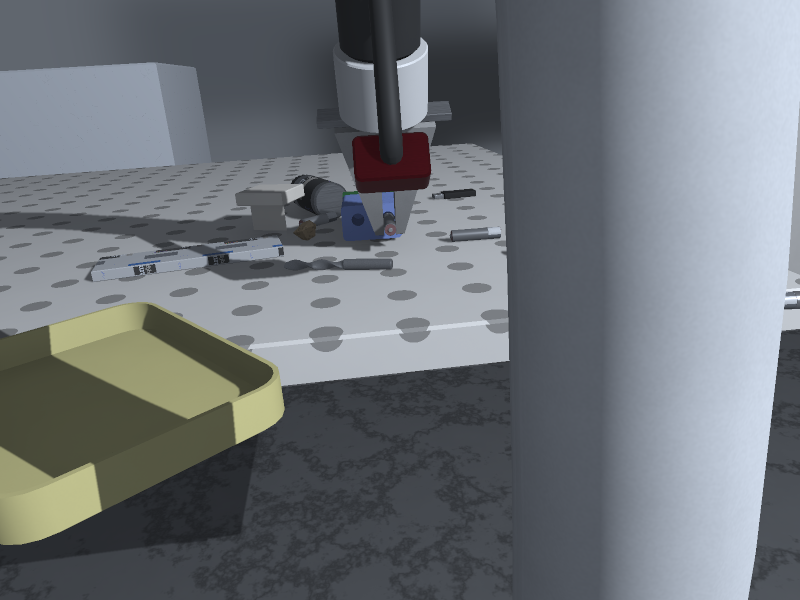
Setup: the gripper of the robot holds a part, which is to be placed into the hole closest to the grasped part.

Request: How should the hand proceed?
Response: It's lined up and straight, so slide it straight in.

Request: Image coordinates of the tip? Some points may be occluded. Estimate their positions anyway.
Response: (388, 218)

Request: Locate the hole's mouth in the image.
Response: (388, 217)

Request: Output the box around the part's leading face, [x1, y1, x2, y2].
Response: [382, 213, 393, 224]

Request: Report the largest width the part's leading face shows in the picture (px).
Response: 11 px

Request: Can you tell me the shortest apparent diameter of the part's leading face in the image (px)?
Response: 11 px

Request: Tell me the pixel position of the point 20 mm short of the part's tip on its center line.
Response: (389, 223)

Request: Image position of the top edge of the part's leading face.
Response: (388, 213)

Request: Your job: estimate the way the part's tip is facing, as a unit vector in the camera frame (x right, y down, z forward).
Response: [-0.06, -0.34, 0.94]

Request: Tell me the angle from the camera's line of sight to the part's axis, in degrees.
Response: 12°

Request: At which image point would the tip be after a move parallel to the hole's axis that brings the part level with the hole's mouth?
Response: (388, 217)

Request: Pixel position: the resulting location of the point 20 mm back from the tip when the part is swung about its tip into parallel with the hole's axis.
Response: (389, 223)
